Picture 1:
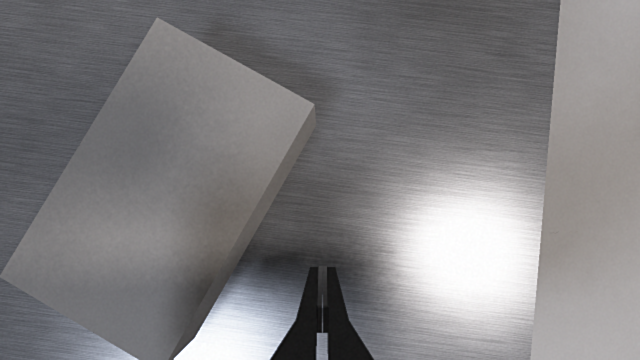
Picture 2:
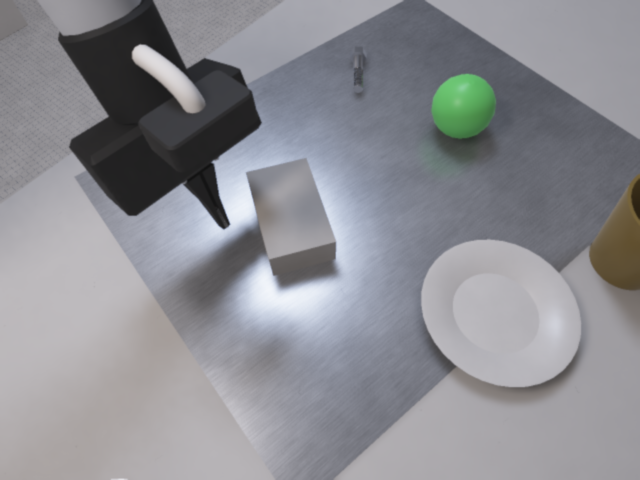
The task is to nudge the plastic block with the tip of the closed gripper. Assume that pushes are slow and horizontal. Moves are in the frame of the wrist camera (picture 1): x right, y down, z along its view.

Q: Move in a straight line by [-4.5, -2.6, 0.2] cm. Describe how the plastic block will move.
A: It slides along with almost no turn.
